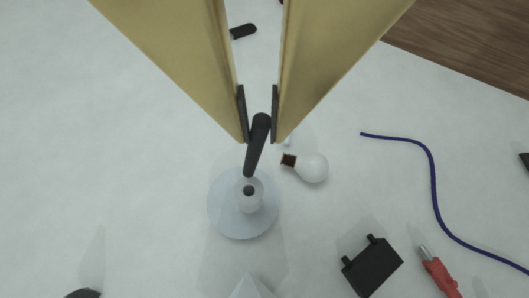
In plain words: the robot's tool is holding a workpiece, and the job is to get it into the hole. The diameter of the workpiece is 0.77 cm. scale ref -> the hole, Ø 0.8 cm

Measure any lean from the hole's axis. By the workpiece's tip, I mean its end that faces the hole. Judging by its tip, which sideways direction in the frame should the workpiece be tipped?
Right
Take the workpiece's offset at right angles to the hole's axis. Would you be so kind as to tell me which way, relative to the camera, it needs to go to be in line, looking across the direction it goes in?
Toward the camera
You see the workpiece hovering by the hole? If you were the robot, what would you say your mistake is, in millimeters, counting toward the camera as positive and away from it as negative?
-10 mm
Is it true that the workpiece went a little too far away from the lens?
Yes
